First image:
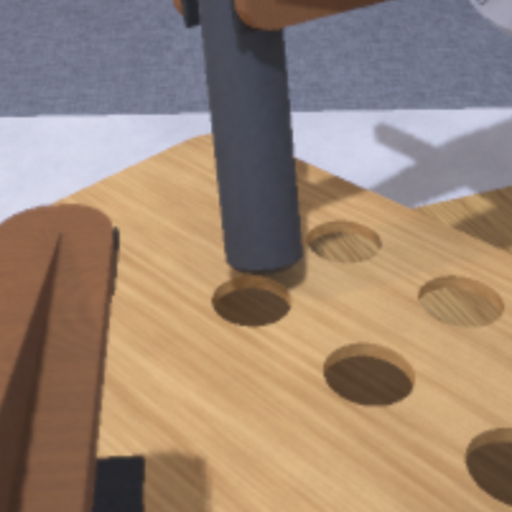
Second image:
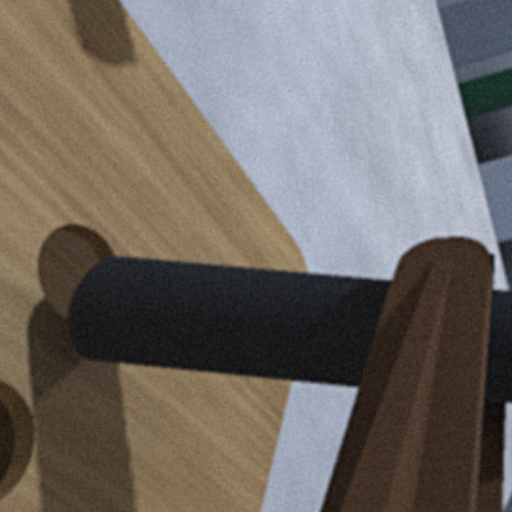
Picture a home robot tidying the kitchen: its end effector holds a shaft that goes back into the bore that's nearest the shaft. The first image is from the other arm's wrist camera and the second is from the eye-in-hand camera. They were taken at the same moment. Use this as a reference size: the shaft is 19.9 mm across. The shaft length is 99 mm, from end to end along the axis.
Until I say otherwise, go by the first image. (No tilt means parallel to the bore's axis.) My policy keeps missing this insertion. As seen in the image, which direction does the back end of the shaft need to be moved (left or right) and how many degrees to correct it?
Right, 5 degrees
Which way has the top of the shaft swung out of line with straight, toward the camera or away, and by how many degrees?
Away from the camera, 19°
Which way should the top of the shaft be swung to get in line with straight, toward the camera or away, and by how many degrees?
Toward the camera, 19°
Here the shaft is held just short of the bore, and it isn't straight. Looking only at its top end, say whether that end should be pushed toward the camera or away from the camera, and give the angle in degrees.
Toward the camera, 19°
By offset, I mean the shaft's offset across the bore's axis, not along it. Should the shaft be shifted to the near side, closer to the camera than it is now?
Yes
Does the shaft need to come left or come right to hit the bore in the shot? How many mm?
Left, 3 mm
